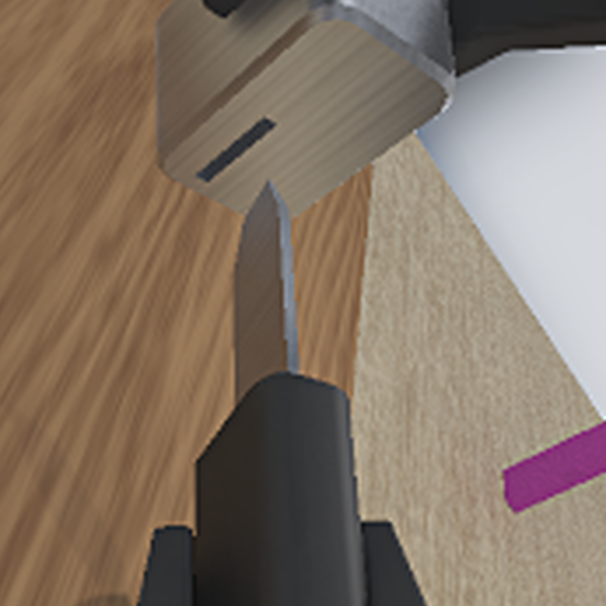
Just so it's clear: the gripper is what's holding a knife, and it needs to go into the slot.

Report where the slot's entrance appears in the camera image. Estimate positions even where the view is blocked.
(234, 151)

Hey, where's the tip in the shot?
(257, 201)

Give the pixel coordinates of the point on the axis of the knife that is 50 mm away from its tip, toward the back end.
(272, 537)

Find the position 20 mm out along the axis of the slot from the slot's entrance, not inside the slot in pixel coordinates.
(239, 279)

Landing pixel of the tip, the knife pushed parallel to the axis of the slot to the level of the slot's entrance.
(254, 132)

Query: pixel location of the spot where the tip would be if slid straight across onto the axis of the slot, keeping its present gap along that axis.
(236, 219)

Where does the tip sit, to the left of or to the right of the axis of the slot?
right

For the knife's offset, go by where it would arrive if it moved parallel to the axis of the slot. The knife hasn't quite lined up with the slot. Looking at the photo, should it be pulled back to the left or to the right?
It should be pulled back to the left.

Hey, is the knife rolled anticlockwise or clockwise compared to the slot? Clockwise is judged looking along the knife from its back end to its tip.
anticlockwise

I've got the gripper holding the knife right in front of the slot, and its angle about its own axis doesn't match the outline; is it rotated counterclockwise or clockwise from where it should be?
It's rotated 16° counterclockwise from where it should be.

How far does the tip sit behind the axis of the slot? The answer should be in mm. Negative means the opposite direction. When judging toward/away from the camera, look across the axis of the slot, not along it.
-3

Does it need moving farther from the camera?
Yes.

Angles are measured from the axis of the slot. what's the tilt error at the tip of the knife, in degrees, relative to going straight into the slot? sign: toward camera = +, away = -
-10°

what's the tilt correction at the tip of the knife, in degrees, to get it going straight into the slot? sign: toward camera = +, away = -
+10°

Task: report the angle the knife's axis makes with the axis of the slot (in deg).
10°
